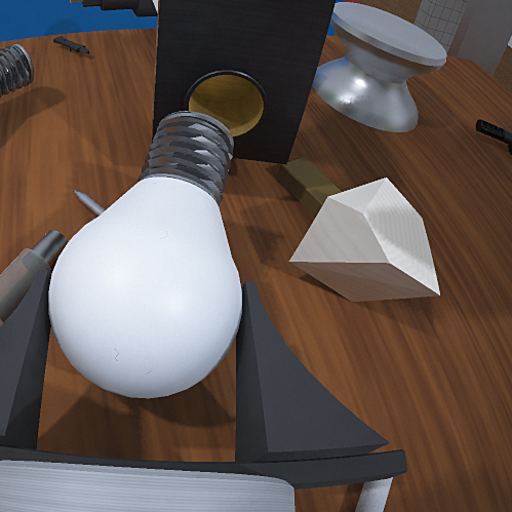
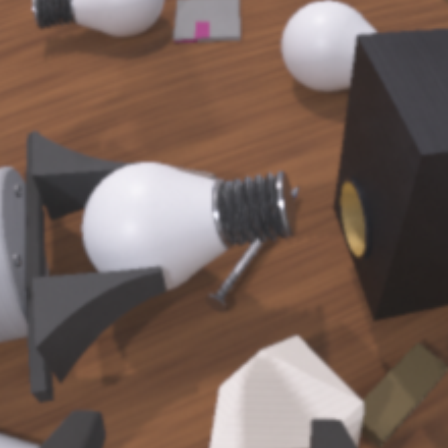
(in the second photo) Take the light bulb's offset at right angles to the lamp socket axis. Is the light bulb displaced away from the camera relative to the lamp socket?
Yes
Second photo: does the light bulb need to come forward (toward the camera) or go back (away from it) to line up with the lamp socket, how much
forward, 6 mm
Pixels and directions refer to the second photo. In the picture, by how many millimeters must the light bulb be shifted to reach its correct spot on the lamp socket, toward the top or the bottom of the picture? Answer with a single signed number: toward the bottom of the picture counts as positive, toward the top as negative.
+9 mm
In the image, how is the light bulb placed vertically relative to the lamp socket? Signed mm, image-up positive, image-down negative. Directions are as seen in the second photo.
+9 mm
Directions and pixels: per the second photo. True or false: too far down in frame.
False
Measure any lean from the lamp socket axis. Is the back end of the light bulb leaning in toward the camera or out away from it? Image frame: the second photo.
away
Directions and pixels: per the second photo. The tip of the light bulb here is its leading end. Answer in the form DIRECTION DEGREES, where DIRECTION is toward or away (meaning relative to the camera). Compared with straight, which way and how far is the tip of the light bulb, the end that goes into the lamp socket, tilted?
toward 19
